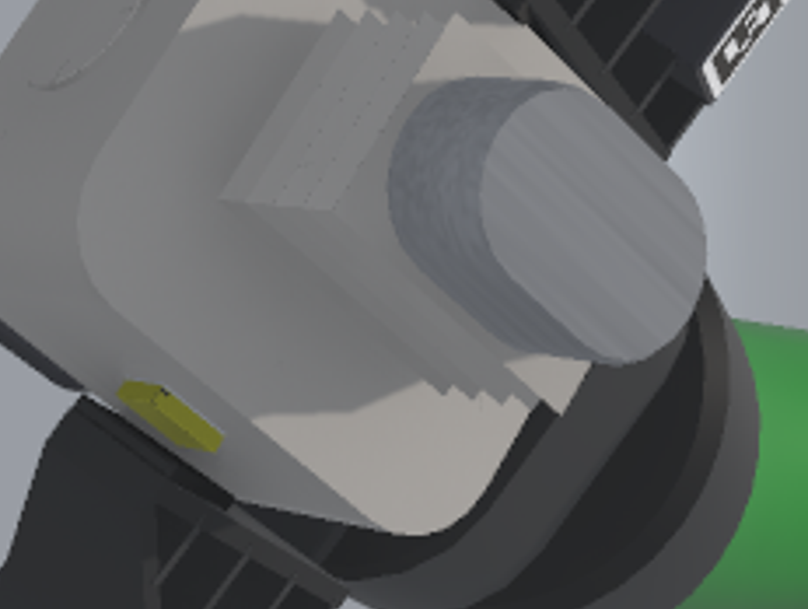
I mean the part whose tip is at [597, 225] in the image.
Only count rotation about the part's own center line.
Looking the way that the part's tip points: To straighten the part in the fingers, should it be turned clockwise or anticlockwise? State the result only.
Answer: Clockwise

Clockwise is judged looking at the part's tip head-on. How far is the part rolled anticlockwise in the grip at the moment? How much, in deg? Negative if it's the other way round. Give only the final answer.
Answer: -3.3
